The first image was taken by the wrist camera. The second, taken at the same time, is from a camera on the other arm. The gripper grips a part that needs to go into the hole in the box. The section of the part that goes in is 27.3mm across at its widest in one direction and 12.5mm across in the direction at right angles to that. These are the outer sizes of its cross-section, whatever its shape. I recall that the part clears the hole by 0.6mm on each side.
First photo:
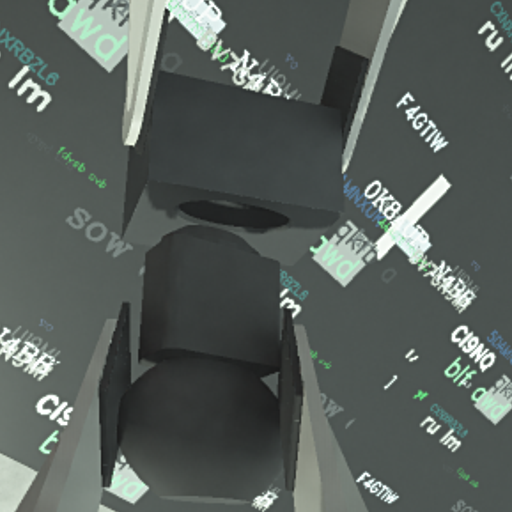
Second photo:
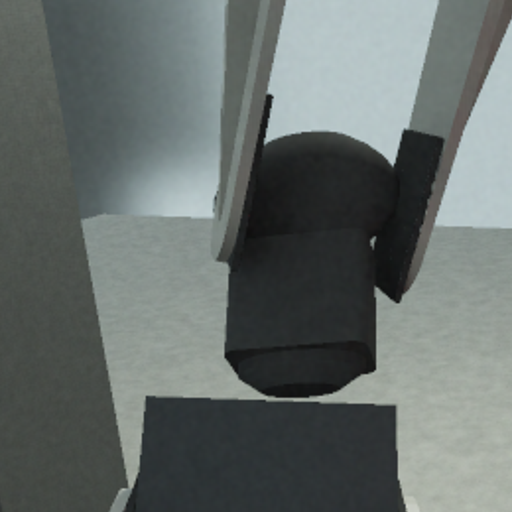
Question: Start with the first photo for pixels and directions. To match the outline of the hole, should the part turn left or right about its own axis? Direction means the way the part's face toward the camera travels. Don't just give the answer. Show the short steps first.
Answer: Across its leading end, its midline runs from (184, 226) to (243, 243)
Matched to the hole, that would run from (181, 230) to (247, 240)
So it's rolled about 15° right
Answer: left

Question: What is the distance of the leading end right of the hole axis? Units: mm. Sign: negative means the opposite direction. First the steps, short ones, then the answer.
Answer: Leading end at (214, 235), hole at (234, 217)
Gap along the axis ≈ 6.5 mm
Pushed straight in, it lands at (215, 211)
Its miss has a component of 19.4 px left
Scale that way ≈ 4.07 px/mm
Offset = 19.4 / 4.07 = 4.8 mm
Answer: -4.8

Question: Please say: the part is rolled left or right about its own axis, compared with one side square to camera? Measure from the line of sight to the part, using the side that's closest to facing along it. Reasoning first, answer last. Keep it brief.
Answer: Across its leading end, its midline runs from (184, 226) to (243, 243)
Square to the camera, that would run from (180, 234) to (248, 236)
So it's rolled about 30° right
Answer: right

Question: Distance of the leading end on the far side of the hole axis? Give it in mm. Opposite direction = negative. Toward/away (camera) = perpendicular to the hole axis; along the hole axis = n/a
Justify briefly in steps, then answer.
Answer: The first photo: leading end at (214, 235), hole at (234, 217)
The second photo: leading end at (300, 390), hole at (273, 421)
Let g be the gap along the axis, d the offset away from the first photo's camera, and s the offset to the right in the first photo
s ≈ -4.8 mm
In the first photo it looks 4.4 mm out along the axis: 0.89 g + 0.45 d + 0.01 s = 4.4
In the second photo it looks 6.7 mm out along the axis: 0.93 g - 0.35 d + 0.09 s = 6.7
Solving: g = 6.5 mm, d = -3.0 mm
Answer: -3.0

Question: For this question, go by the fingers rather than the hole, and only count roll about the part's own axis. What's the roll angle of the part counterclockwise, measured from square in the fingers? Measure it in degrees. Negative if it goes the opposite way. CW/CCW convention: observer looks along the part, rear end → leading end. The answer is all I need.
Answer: -30

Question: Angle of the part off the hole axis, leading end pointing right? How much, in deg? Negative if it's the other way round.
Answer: 0

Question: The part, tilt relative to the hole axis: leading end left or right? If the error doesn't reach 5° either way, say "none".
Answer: none
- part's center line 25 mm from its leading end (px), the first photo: (211, 334)
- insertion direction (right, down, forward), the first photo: [0.00, -0.92, 0.39]
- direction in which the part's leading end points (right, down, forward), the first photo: [0.00, -0.92, 0.39]
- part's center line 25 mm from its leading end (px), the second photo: (303, 284)
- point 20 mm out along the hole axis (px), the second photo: (276, 334)
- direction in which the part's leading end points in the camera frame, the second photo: [-0.02, 0.94, -0.33]
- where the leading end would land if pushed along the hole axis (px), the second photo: (299, 419)
